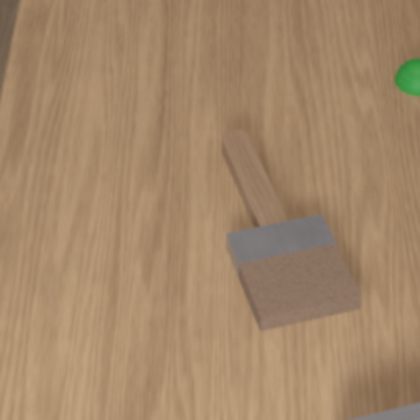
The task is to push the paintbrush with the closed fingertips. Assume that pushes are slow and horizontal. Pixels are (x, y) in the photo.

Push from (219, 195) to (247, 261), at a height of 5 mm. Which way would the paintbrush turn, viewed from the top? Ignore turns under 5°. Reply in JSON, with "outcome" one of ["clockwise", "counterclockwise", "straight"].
{"outcome": "counterclockwise"}
